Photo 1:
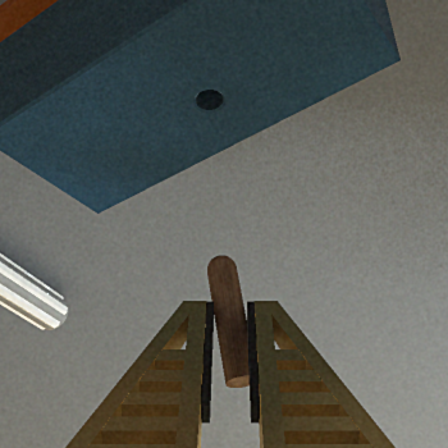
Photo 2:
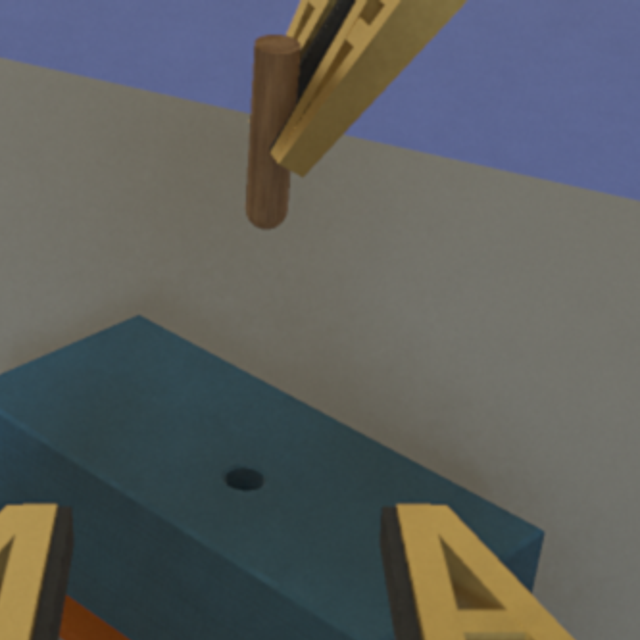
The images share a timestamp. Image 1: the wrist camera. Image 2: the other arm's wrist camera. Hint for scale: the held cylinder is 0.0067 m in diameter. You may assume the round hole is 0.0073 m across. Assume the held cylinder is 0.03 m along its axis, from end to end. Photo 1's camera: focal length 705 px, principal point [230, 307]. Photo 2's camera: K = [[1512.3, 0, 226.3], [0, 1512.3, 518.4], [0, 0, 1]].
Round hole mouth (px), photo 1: [209, 101]
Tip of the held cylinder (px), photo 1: [219, 257]
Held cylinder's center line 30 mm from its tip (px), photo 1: [241, 381]
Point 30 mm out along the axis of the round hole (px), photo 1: [216, 195]
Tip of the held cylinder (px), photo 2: [265, 226]
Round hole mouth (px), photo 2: [245, 477]
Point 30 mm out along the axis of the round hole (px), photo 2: [254, 326]
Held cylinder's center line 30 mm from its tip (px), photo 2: [277, 44]
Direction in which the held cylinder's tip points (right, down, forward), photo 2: [-0.04, 0.75, 0.66]
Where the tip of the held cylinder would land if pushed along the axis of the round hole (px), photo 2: [248, 475]
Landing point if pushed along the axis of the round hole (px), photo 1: [208, 99]

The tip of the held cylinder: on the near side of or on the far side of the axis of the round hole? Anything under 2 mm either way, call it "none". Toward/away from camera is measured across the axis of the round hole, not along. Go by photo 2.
none

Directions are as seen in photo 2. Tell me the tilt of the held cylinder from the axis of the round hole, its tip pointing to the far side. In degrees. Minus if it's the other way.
5

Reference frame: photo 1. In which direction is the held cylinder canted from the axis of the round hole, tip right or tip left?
Left
